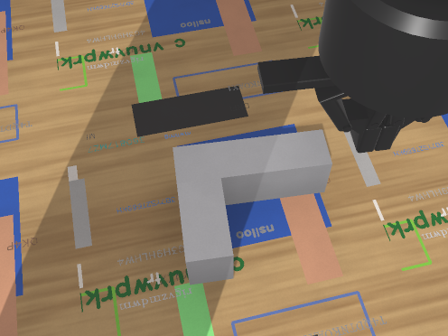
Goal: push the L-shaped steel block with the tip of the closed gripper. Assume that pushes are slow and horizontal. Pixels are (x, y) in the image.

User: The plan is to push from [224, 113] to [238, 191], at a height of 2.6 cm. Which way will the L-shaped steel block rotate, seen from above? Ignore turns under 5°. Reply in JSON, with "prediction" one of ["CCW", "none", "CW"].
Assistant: {"prediction": "none"}

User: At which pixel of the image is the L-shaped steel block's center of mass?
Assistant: [236, 190]

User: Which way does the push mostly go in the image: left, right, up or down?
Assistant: down
